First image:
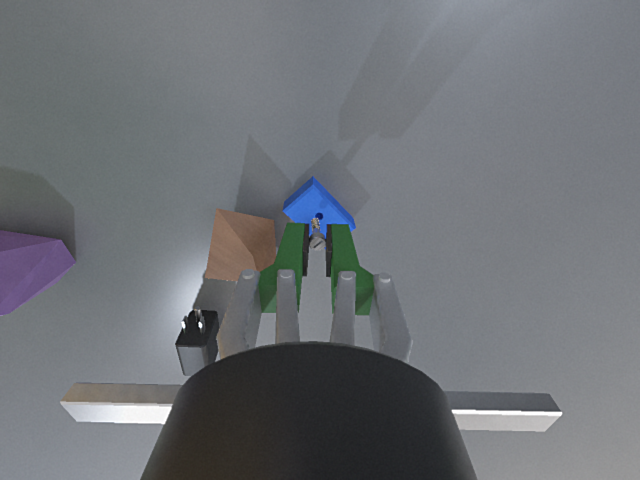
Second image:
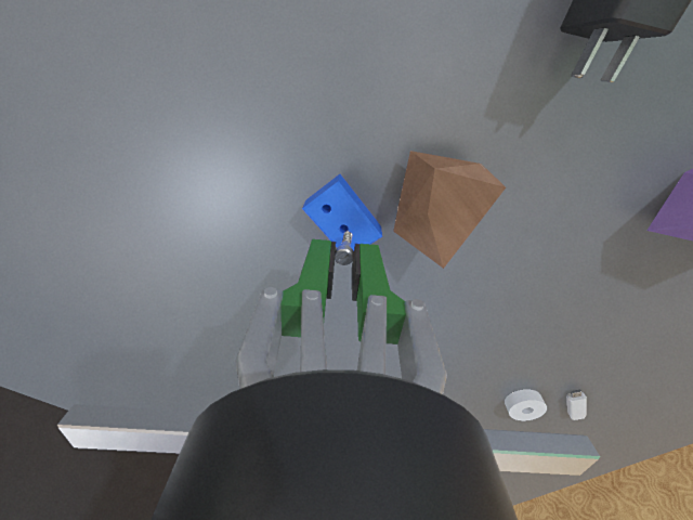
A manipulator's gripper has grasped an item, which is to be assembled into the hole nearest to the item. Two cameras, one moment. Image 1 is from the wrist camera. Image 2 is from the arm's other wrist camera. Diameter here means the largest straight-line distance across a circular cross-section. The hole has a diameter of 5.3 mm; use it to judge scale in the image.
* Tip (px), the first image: (315, 221)
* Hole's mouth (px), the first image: (319, 216)
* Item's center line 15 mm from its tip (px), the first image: (316, 234)
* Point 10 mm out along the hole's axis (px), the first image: (319, 224)
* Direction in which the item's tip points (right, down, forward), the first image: [-0.08, -0.56, 0.82]
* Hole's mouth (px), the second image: (343, 229)
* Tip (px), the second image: (348, 235)
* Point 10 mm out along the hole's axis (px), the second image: (342, 237)
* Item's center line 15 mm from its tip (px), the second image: (345, 248)
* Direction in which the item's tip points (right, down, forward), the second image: [0.09, -0.52, 0.85]
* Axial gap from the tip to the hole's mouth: 6 mm
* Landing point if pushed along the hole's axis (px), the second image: (348, 229)
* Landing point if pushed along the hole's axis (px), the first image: (314, 216)

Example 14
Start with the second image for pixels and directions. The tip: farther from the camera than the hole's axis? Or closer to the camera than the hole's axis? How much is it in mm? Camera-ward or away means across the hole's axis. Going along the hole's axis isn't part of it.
0 mm

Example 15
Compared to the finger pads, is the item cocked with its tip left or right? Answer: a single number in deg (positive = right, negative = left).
4.8

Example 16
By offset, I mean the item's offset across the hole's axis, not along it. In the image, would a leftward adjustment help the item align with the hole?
Yes

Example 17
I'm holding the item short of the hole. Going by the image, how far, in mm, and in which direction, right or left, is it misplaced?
3 mm, right

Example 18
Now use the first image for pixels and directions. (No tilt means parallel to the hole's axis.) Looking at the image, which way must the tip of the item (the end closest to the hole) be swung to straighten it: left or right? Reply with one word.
right
